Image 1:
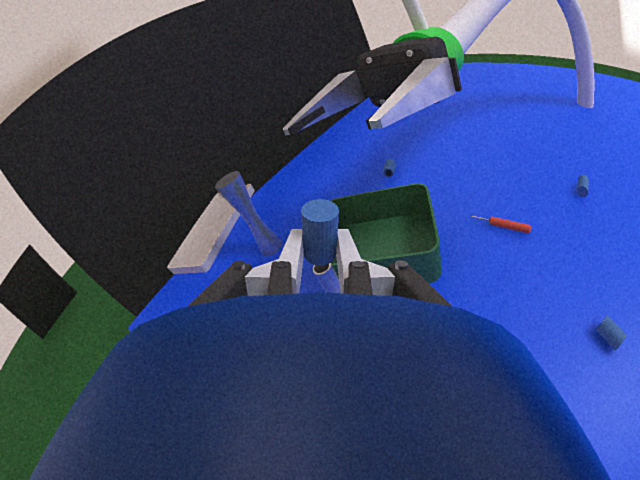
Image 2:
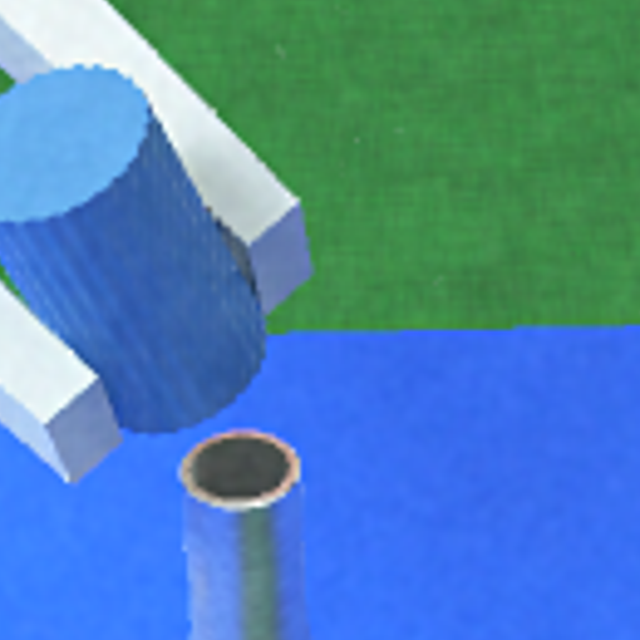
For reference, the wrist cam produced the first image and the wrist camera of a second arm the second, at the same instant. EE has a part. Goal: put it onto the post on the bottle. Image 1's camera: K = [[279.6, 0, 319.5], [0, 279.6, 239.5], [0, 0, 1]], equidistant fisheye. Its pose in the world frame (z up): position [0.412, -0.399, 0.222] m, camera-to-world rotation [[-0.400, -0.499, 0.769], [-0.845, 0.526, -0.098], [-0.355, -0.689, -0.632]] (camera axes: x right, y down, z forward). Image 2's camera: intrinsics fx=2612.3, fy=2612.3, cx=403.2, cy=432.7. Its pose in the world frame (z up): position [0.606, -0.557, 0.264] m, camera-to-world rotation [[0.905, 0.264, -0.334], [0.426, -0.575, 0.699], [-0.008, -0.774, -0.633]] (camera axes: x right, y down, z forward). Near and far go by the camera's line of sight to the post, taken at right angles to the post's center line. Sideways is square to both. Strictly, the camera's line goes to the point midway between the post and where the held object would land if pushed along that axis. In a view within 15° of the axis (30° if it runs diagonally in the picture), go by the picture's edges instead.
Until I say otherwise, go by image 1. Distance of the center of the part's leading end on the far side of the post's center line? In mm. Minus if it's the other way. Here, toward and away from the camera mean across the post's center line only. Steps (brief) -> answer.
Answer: Image 1: bottom at (320, 253), post at (321, 266)
Image 2: bottom at (177, 358), post at (240, 467)
Let g be the gap along the axis, d the offset away from image 1's camera, and s the offset to the right in image 1
s ≈ 2.6 mm
In image 1 it looks 6.1 mm out along the axis: 0.72 g + 0.7 d - 0.01 s = 6.1
In image 2 it looks 9.5 mm out along the axis: 0.77 g - 0.37 d - 0.52 s = 9.5
Solving: g = 12.2 mm, d = -3.8 mm
=> -3.8
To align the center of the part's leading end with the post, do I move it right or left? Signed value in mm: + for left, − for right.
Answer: +2.6
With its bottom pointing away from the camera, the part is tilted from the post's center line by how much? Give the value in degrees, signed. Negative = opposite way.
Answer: +9
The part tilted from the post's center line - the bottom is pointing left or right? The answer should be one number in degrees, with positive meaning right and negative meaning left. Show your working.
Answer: Bottom at (320, 253)
20 mm back along its center line: (320, 222)
If it were straight, that would be at (304, 223)
The difference has a component of 14.6 px right
At about 2.25 px/mm, that's 14.6 / 2.25 = 6.5 mm
Its upper end leans asin(6.5 / 20) = 19° that way, so its bottom points left
=> -19
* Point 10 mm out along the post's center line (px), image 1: (314, 254)
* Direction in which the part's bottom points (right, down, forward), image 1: [0.00, 0.72, 0.69]
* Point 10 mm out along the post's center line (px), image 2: (234, 376)
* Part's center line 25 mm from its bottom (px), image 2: (59, 157)
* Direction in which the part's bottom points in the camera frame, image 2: [0.30, 0.59, 0.75]
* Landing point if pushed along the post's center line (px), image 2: (186, 470)
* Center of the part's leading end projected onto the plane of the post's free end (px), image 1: (328, 268)
